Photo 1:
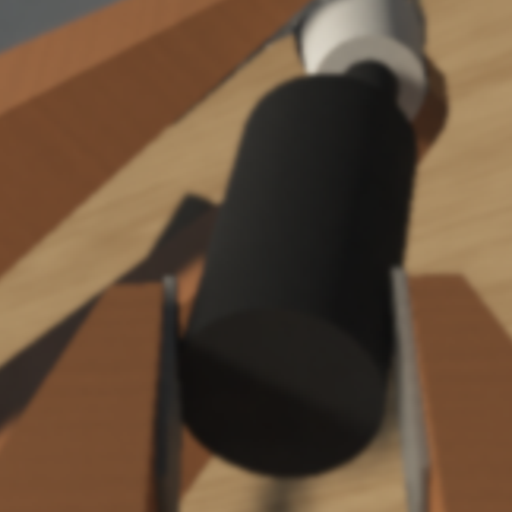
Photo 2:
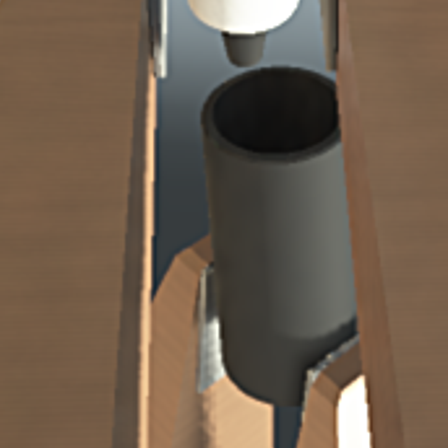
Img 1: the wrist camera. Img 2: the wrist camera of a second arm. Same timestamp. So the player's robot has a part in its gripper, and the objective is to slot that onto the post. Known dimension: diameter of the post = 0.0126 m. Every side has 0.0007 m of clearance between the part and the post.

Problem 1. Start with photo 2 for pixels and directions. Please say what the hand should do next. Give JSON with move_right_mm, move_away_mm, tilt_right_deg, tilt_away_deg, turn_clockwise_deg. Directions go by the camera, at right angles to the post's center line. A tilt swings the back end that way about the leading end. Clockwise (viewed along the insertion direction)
{"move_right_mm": -3.3, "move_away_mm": 3.0, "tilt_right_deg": -2, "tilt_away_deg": 10, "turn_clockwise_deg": 0}

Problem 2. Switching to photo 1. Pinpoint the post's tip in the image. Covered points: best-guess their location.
[373, 127]

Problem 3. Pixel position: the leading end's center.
[329, 150]

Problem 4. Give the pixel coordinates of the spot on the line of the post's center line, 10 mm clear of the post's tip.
[380, 174]

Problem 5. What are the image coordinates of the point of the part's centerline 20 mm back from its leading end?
[303, 274]

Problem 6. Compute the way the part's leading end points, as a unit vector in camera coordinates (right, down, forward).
[0.12, -0.57, 0.81]

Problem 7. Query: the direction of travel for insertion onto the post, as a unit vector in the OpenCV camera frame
[-0.02, -0.50, 0.87]

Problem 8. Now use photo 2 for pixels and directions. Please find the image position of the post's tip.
[244, 54]

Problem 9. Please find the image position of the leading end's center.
[277, 111]

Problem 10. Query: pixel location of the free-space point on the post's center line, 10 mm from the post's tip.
[246, 117]

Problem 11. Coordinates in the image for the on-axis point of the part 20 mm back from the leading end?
[284, 249]

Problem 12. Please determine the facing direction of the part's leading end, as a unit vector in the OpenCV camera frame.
[-0.05, -0.87, -0.49]

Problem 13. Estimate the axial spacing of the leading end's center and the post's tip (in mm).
5.8

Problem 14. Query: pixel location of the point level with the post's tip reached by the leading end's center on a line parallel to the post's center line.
[276, 74]

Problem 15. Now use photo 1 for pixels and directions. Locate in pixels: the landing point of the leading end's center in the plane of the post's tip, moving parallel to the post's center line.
[327, 124]

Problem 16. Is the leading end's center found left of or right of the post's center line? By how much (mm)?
4.3 mm left

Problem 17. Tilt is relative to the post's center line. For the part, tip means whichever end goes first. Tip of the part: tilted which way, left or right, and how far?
8.9° to the right

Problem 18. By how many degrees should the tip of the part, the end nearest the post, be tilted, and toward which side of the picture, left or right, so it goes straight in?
8.9° to the left
